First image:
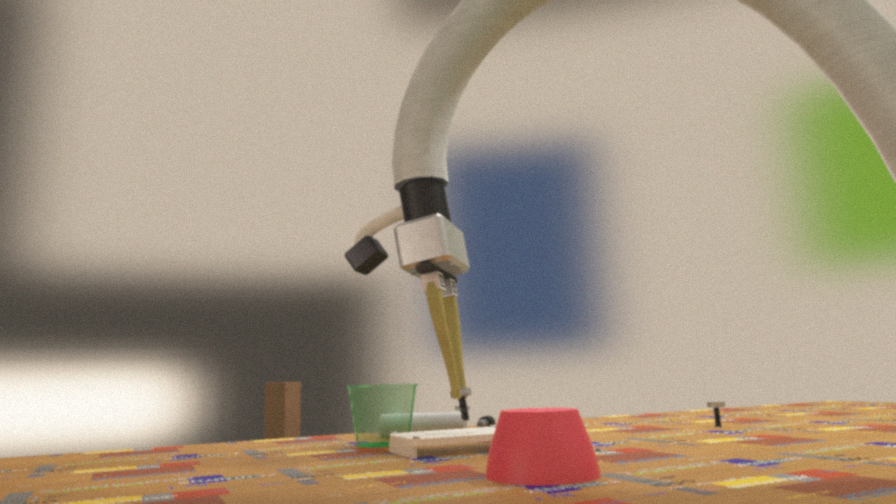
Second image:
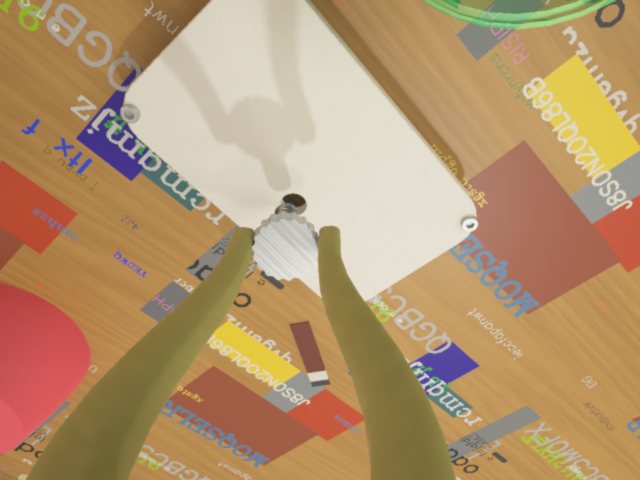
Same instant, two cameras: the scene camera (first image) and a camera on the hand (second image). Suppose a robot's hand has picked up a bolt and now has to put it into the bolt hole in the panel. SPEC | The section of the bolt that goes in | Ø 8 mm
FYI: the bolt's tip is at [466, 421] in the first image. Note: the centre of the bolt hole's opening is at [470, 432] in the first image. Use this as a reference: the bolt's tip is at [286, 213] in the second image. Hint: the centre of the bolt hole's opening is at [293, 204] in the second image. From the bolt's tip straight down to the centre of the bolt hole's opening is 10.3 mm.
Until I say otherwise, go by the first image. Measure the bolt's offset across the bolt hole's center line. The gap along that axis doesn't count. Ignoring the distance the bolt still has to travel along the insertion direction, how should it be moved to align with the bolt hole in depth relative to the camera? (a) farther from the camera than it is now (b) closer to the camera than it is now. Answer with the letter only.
a
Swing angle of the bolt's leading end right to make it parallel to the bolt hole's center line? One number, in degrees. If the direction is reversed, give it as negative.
-8.9
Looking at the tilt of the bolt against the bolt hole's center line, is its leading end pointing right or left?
Right
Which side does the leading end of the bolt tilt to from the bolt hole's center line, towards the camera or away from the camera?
Towards
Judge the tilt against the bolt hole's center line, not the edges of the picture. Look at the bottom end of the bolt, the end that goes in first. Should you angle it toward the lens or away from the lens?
away
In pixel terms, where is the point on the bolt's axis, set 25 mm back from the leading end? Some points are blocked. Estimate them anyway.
[460, 393]
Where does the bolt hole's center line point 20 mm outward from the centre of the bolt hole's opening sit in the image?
[469, 409]
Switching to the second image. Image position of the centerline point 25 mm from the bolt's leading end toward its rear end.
[286, 245]
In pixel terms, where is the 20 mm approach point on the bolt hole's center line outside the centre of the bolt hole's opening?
[289, 237]
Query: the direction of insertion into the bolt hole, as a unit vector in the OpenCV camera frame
[0.02, -0.58, 0.81]
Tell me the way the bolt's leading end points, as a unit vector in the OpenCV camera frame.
[-0.07, -0.42, 0.91]
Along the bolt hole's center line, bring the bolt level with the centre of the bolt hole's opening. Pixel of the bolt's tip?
[288, 197]
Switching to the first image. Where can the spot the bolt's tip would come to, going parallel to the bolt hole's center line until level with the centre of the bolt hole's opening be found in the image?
[466, 432]
